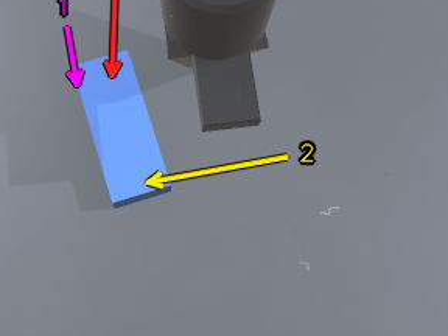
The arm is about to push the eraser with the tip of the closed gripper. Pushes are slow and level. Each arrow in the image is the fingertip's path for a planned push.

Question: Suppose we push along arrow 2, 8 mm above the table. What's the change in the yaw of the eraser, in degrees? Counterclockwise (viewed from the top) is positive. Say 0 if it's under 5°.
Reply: -20
